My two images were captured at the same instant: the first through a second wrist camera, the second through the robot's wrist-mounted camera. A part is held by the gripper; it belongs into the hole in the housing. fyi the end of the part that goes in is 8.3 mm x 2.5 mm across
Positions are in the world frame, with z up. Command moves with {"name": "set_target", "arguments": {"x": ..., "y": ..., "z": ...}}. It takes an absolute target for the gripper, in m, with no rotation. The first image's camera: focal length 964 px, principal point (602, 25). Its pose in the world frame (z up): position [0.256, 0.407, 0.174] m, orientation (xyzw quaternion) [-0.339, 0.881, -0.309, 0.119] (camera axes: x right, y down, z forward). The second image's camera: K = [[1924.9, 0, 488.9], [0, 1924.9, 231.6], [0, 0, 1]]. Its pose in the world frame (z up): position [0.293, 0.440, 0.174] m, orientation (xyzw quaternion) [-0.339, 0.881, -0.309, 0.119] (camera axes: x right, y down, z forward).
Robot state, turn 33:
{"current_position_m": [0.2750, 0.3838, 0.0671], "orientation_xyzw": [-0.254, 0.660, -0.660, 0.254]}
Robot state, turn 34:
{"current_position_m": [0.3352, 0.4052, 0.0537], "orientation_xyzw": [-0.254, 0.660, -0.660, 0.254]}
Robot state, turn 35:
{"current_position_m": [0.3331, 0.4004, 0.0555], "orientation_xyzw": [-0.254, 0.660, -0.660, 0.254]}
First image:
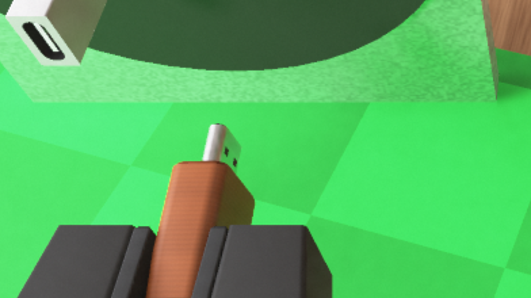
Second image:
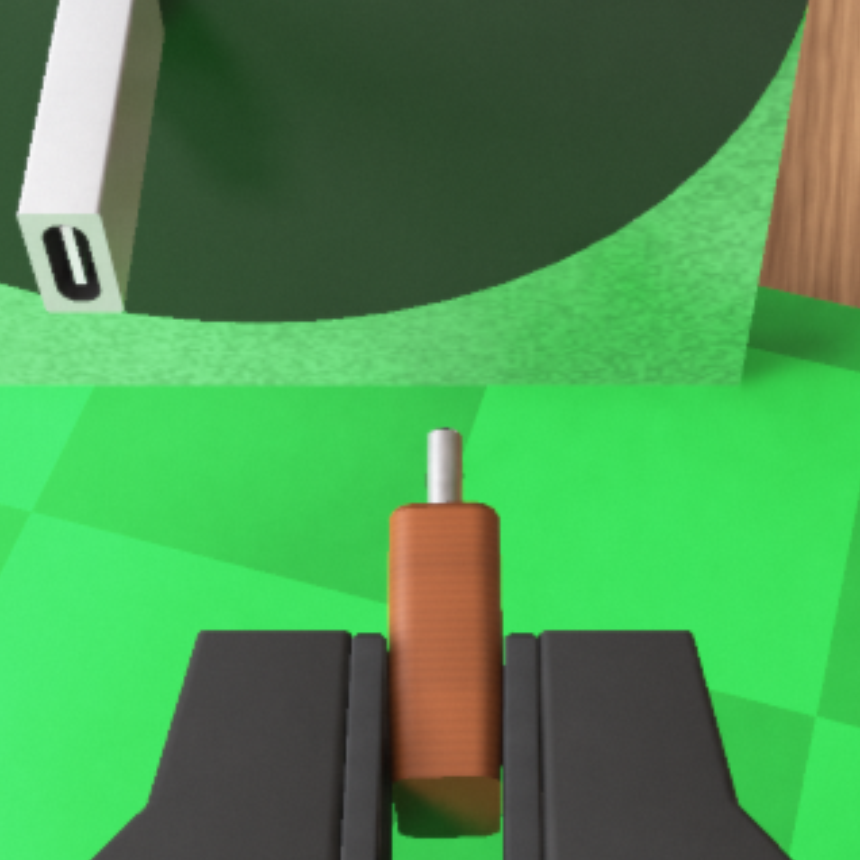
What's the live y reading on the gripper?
0.4004 m
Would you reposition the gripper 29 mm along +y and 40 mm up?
{"name": "set_target", "arguments": {"x": 0.3331, "y": 0.4294, "z": 0.0955}}
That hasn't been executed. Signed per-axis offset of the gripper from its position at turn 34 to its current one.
[-0.0021, -0.0048, 0.0018]
